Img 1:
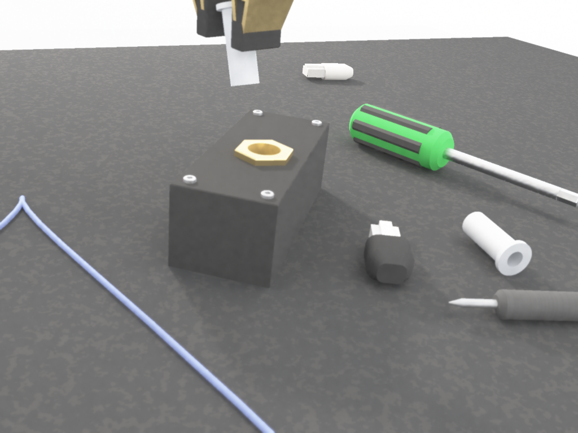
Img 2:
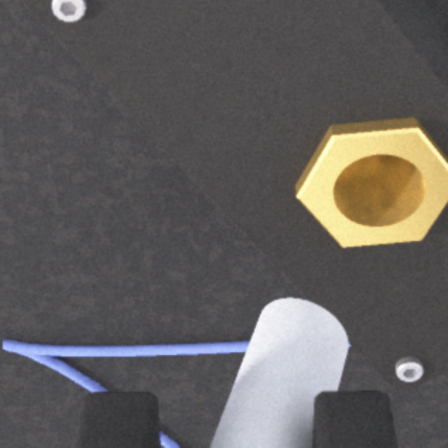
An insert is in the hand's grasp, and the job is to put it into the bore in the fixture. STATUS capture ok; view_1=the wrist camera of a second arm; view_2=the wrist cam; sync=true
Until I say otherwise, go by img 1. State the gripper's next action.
Swing the insert's tail end 11° right and 15° to the near side, pivoting on its tip. Move the insert 9.8 mm right and 9.0 mm to the near side. Then guide it straight in.
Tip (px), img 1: [245, 84]
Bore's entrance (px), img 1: [264, 149]
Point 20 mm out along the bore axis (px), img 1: [268, 101]
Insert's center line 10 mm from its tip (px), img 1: [242, 59]
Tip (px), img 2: [303, 334]
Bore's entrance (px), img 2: [379, 191]
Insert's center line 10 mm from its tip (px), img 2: [281, 402]
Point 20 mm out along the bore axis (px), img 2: [403, 298]
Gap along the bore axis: 23.6 mm
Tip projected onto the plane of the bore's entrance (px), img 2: [291, 202]
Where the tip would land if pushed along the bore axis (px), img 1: [241, 139]

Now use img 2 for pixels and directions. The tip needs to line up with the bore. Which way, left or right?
Right

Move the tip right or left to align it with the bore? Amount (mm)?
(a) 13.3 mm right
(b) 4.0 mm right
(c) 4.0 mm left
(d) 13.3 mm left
a
